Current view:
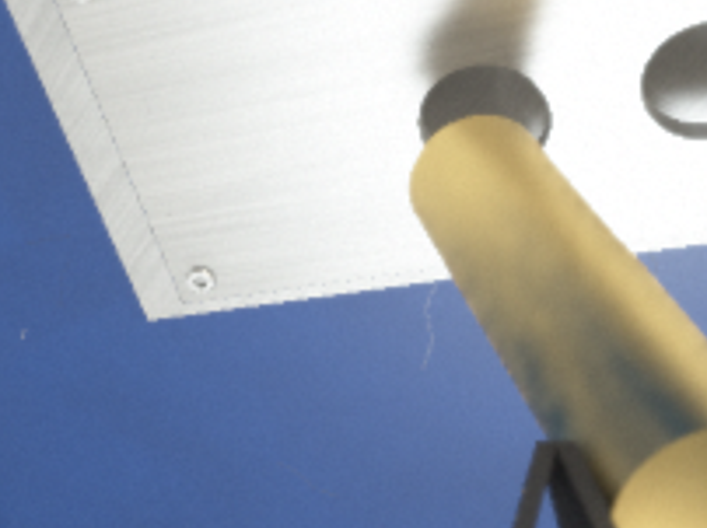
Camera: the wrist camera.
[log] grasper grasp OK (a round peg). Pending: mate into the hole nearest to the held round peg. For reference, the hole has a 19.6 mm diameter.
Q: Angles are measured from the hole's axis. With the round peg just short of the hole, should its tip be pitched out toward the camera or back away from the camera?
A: Out toward the camera
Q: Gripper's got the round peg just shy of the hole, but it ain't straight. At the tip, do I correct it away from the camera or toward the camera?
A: Toward
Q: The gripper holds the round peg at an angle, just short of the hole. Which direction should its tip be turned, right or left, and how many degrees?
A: Right, 18 degrees
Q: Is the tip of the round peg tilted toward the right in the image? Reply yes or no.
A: no
